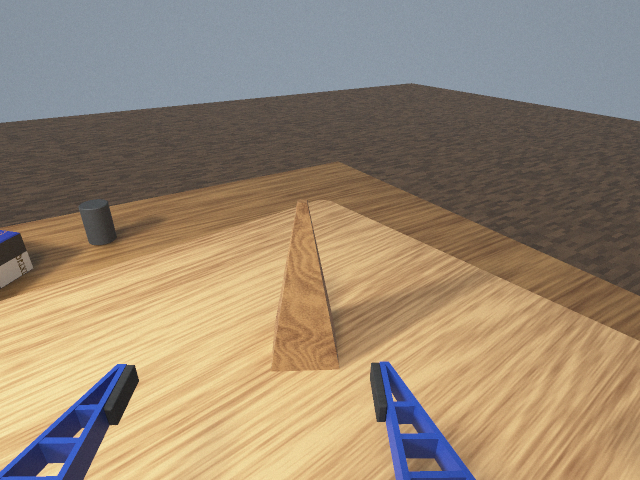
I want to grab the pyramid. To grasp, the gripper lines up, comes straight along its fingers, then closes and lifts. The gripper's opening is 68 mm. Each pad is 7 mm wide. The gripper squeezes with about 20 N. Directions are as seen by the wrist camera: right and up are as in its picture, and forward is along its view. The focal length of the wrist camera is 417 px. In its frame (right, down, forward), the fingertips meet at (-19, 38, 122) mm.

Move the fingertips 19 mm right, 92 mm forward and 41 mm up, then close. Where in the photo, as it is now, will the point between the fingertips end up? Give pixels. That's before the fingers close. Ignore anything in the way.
(320, 234)

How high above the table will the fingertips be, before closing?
75 mm

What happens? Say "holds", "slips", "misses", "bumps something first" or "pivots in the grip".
holds
